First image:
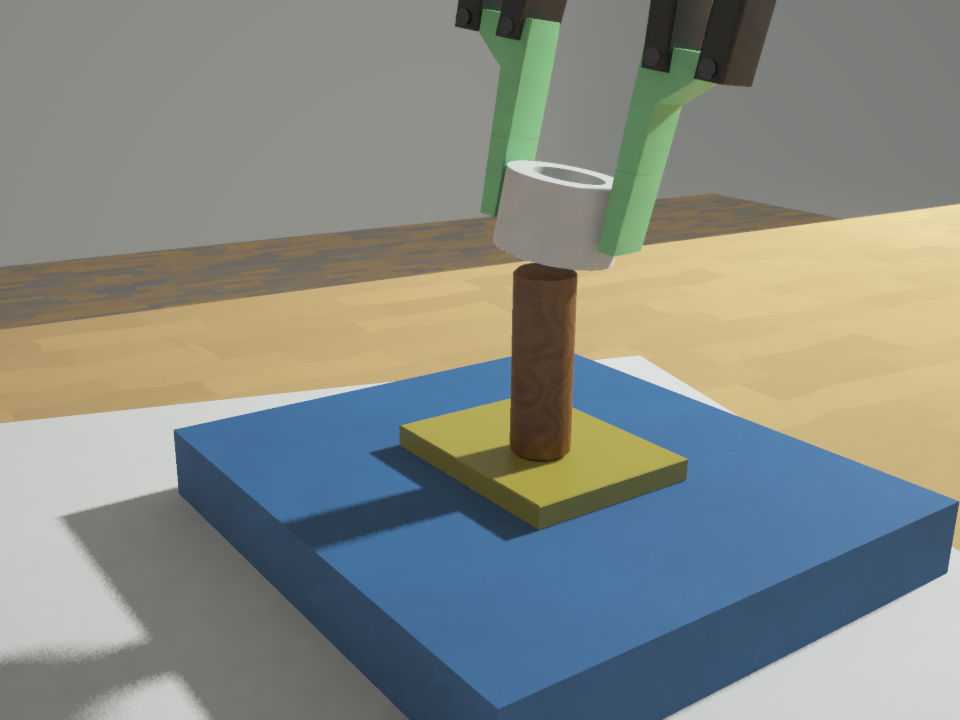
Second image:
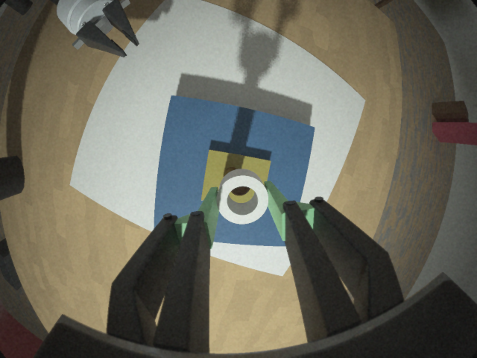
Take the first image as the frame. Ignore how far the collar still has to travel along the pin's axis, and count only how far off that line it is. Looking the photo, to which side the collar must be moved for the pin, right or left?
Left
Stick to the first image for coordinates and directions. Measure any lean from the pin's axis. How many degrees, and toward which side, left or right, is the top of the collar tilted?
9.6 degrees, right
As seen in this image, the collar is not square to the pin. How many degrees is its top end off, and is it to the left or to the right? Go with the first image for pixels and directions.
9.6 degrees, to the right
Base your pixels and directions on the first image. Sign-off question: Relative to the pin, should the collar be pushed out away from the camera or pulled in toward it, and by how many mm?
In toward the camera, 2.8 mm
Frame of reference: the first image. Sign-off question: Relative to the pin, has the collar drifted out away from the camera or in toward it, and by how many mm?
Out away from the camera, 2.8 mm
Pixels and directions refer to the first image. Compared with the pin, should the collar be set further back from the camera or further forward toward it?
Further forward
